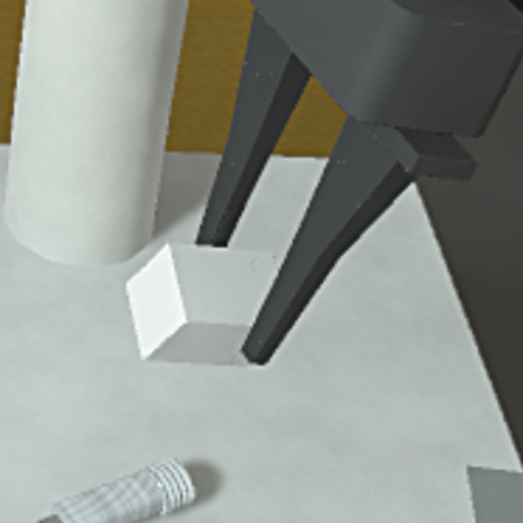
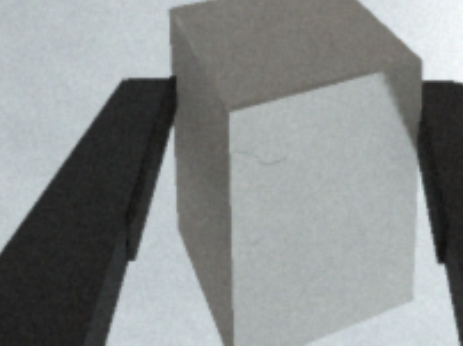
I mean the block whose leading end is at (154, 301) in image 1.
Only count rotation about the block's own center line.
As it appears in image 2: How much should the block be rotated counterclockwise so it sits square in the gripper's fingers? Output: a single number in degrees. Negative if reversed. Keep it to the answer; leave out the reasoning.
-25.1
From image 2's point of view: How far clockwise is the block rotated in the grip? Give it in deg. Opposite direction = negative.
-25.1
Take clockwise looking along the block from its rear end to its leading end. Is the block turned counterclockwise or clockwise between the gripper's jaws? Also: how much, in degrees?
Counterclockwise, 25.1°
